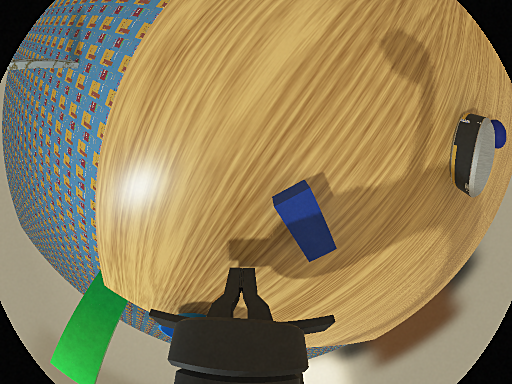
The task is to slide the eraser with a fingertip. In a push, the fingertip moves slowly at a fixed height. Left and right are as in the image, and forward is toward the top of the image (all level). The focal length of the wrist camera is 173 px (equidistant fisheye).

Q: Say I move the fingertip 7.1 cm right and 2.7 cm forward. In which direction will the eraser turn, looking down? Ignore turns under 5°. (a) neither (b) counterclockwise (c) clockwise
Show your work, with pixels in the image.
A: The push goes from [242, 271] to [336, 242].
In the image, it goes mostly right.
The center of mass is at [308, 225].
The push's line passes below the center of mass.
Pushing right, below the center of mass, turns it counterclockwise.
Answer: b

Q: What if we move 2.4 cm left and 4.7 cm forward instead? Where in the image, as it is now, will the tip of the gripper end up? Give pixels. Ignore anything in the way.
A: [202, 223]

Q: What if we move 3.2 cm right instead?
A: [282, 270]

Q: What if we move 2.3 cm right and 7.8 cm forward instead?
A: [277, 178]

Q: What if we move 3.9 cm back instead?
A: [244, 295]
